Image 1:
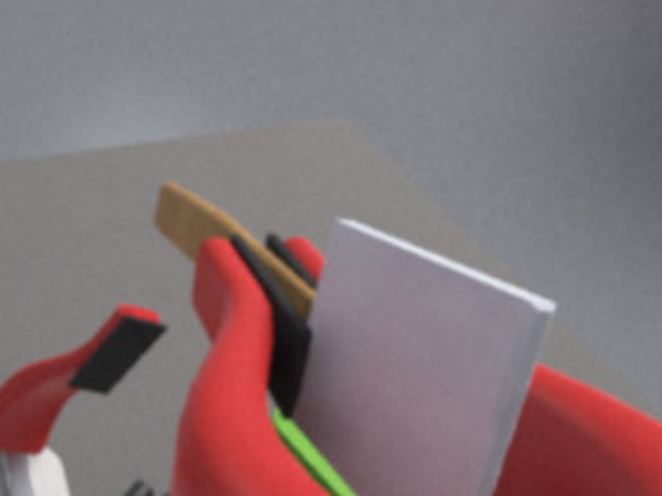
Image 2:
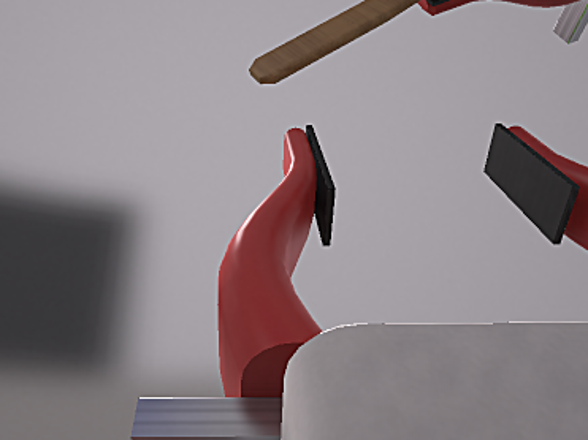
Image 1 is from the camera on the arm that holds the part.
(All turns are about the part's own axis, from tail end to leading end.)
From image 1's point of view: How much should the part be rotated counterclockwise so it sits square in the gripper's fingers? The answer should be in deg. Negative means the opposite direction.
9
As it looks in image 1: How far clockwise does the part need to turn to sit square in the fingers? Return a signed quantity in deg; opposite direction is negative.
-9
